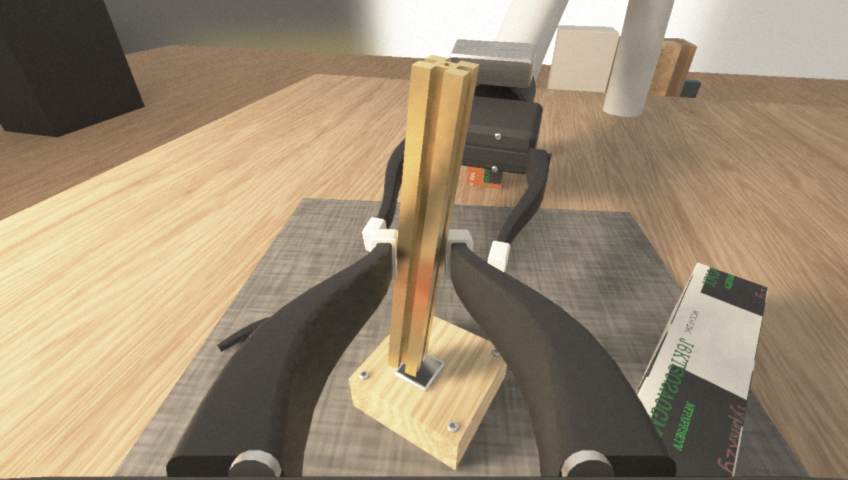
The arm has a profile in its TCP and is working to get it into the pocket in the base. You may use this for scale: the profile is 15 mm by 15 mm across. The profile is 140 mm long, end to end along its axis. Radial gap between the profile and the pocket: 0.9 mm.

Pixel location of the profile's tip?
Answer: [407, 358]
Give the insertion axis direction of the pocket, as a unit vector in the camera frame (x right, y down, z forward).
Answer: [0.00, 0.83, 0.56]
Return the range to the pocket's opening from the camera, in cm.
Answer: 21.3 cm
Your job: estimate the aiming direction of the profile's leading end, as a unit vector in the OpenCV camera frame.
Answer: [-0.10, 0.78, 0.61]
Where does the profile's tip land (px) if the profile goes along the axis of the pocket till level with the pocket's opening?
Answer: [407, 368]
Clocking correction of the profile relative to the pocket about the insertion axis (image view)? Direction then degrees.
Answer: CW 10 deg
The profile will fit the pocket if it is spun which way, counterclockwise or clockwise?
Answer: clockwise
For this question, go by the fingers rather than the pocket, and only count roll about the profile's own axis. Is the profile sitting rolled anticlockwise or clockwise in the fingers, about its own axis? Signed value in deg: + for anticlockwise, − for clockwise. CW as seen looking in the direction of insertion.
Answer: -23
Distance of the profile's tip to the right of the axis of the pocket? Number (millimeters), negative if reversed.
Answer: -6.1
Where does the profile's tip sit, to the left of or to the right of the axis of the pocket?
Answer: Left
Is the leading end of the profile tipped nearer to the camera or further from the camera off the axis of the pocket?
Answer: Further
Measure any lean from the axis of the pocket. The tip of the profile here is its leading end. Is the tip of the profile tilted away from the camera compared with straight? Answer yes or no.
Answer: yes
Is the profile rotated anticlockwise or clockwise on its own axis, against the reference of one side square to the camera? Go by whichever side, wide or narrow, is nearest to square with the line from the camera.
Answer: Clockwise
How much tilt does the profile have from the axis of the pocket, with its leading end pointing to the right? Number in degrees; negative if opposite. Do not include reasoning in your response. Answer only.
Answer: -6
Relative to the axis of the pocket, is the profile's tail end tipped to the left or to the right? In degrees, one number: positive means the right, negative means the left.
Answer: 6
